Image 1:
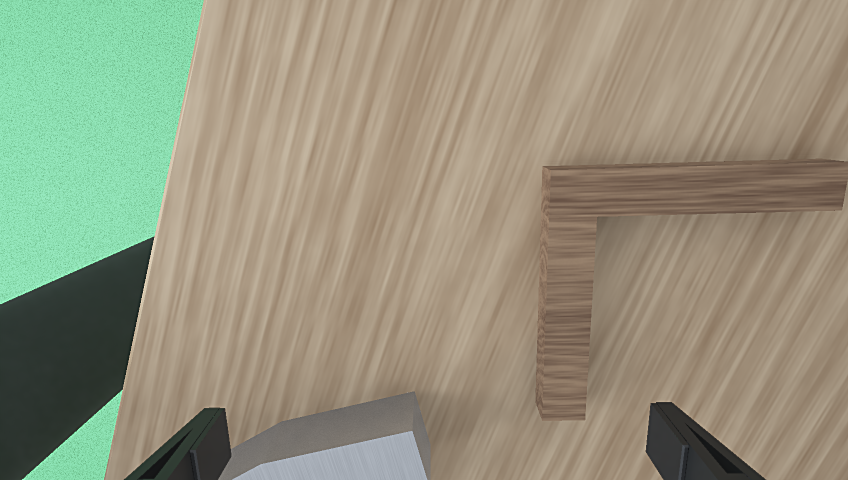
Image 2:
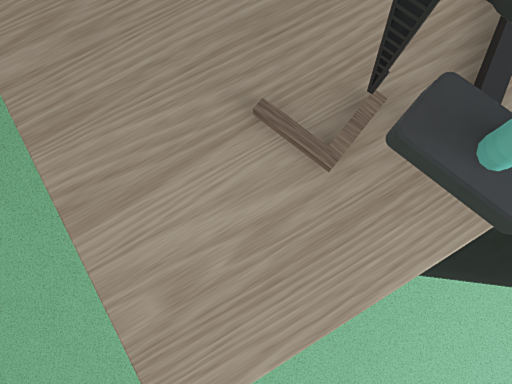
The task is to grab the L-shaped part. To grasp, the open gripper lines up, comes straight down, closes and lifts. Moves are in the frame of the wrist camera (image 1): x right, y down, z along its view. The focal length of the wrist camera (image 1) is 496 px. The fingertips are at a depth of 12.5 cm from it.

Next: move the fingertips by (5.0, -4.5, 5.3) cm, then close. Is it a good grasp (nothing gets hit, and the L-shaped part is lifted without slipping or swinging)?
Yes
